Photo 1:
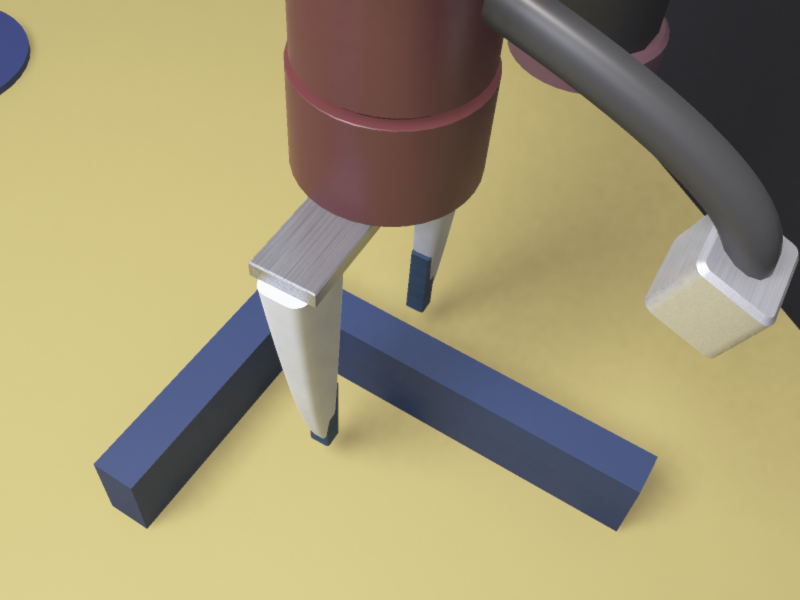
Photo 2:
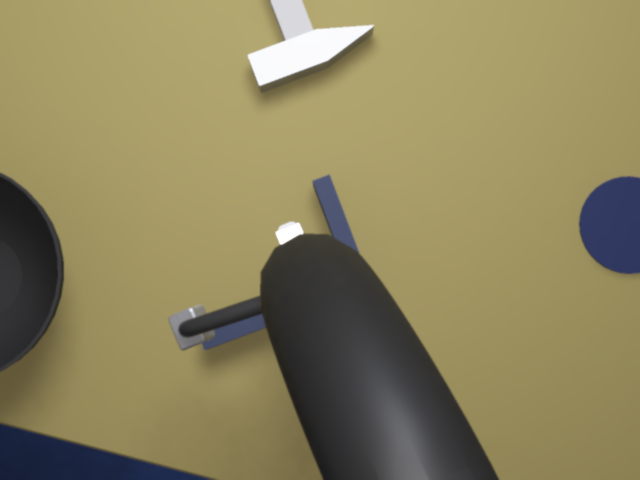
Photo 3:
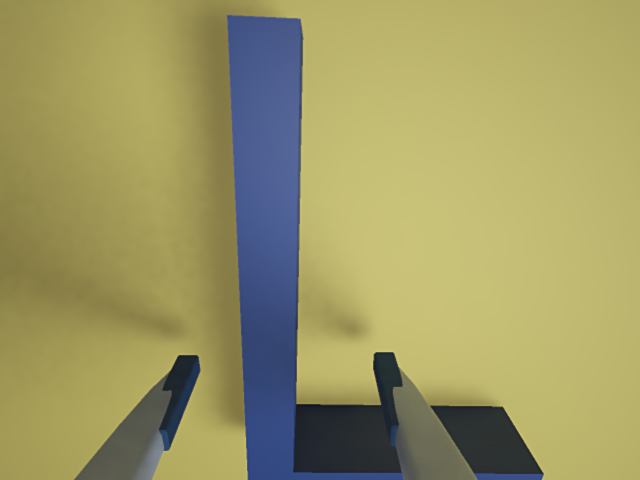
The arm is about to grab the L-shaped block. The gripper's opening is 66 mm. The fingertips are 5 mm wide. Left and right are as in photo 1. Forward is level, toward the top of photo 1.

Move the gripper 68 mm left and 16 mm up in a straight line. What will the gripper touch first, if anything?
The L-shaped block
